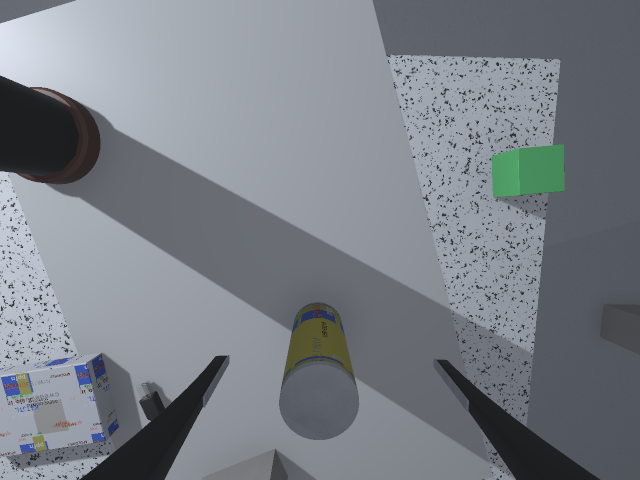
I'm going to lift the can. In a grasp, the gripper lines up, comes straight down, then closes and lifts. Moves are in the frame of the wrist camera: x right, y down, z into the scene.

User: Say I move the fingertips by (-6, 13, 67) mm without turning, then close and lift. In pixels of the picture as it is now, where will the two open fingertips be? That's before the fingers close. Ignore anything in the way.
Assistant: (249, 340) and (390, 343)

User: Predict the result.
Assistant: The fingers miss it, and close on air.
